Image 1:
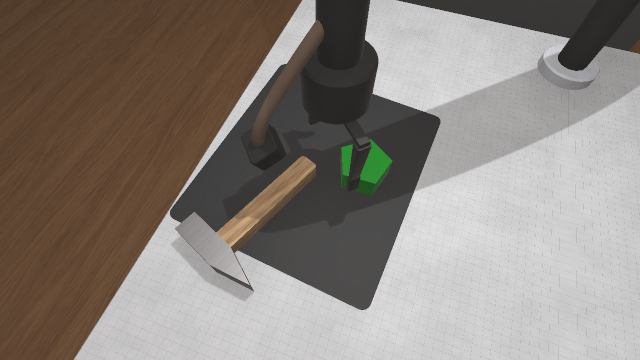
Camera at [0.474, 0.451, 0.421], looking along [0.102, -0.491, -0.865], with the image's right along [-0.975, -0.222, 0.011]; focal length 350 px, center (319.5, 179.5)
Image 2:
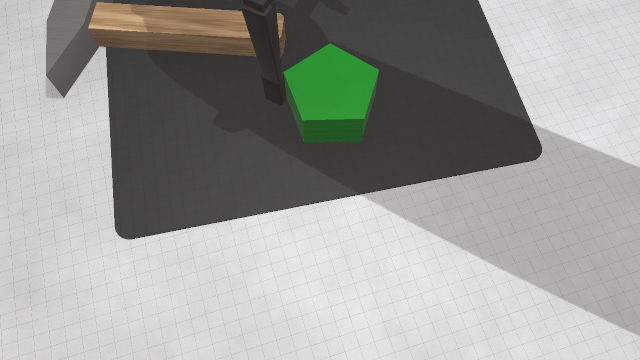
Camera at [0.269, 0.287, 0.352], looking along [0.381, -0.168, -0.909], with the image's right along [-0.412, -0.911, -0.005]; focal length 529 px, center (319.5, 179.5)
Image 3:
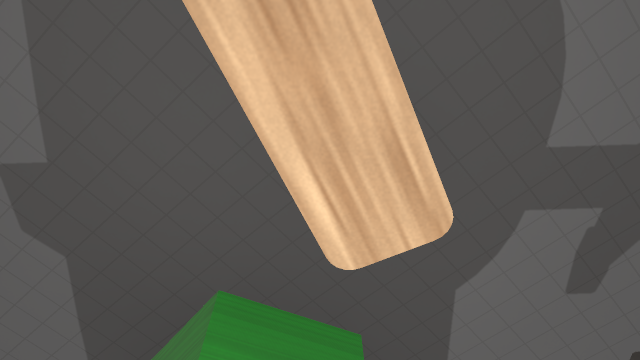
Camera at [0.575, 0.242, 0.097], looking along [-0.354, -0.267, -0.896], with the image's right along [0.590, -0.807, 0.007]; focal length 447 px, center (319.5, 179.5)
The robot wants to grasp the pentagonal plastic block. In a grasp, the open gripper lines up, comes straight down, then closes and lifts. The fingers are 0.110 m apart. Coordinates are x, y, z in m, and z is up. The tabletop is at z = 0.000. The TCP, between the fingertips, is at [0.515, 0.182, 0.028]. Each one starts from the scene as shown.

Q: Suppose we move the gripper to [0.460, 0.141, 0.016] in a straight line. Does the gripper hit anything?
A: Yes.

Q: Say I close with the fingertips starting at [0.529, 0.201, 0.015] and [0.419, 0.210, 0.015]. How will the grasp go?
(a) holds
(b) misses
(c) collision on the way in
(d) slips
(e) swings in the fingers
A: c

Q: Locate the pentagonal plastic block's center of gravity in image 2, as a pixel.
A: [331, 96]

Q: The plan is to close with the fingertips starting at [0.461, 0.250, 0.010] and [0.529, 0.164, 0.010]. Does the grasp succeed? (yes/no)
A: no

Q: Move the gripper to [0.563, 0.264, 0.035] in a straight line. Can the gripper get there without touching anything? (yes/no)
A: yes

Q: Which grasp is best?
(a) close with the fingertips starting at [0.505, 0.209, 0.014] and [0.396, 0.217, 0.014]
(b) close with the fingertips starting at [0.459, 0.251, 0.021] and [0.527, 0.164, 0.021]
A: (a)

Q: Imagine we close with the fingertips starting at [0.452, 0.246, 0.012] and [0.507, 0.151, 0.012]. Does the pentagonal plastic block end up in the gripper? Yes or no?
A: Yes

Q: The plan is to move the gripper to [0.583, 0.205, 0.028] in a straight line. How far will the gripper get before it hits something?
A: All the way

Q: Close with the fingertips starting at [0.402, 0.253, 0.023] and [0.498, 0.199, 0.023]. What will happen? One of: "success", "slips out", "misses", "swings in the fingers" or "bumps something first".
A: bumps something first

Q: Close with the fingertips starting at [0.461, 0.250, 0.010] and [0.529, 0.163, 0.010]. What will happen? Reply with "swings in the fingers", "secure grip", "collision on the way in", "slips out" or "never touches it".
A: slips out
